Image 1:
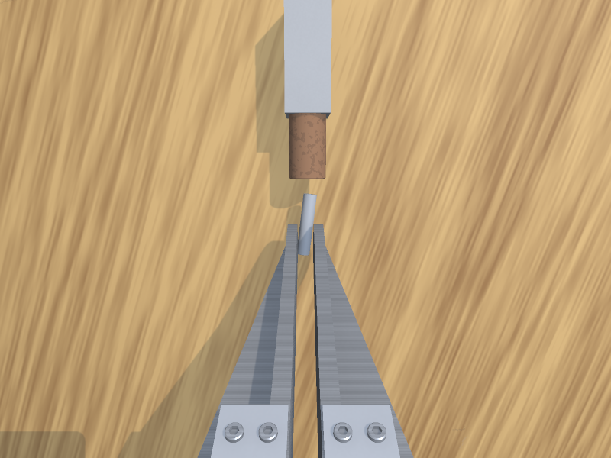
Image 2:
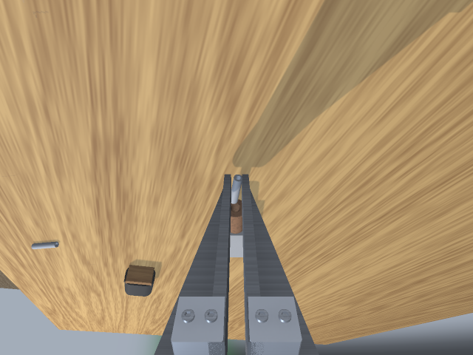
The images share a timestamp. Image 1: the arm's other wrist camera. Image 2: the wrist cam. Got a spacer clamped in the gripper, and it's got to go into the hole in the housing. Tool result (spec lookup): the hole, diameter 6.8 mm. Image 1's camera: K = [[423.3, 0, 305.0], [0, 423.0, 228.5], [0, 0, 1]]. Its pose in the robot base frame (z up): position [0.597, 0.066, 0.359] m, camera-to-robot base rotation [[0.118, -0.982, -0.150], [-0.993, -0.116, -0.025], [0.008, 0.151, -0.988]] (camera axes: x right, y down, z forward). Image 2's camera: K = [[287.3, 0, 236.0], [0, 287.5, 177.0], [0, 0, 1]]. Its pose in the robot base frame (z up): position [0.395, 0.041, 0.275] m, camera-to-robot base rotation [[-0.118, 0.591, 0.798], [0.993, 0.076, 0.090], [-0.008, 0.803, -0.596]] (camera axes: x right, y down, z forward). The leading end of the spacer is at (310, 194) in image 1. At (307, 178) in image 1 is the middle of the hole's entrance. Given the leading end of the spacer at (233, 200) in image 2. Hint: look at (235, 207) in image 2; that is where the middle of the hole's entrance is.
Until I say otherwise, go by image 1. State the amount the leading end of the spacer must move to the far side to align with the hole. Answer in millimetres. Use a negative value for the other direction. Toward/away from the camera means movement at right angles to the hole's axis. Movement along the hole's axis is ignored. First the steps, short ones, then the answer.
Image 1: tip at (310, 194), hole at (307, 178)
Image 2: tip at (233, 200), hole at (235, 207)
Let g be the gap along the axis, d the offset away from image 1's camera, and s the offset to the right in image 1
s ≈ 1.3 mm
In image 1 it looks 7.5 mm out along the axis: 1.0 g - 0.03 d = 7.5
In image 2 it looks 5.7 mm out along the axis: 0.51 g + 0.86 d = 5.7
Solving: g = 7.6 mm, d = 2.1 mm
So: -2.1
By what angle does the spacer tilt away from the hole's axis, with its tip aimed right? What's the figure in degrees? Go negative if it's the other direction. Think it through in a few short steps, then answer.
Tip at (310, 194)
20 mm back along its center line: (305, 235)
If it were straight, that would be at (310, 235)
The difference has a component of 5.0 px left
At about 2.06 px/mm, that's 5.0 / 2.06 = 2.4 mm
Its back end leans asin(2.4 / 20) = 7° that way, so its tip points right
So: 7
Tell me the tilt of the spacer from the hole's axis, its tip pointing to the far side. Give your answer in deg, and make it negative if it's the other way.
0
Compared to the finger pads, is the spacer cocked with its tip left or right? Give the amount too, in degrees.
7° right
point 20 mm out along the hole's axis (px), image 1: (307, 220)
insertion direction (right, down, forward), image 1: [0.00, -0.99, -0.15]
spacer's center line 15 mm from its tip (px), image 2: (235, 189)
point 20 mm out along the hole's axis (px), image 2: (235, 193)
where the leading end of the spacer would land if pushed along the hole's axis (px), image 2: (233, 205)
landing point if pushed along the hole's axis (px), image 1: (310, 178)
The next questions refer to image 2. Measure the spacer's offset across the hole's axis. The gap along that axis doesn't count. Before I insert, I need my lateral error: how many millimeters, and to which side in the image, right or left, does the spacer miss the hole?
1.3 mm, left
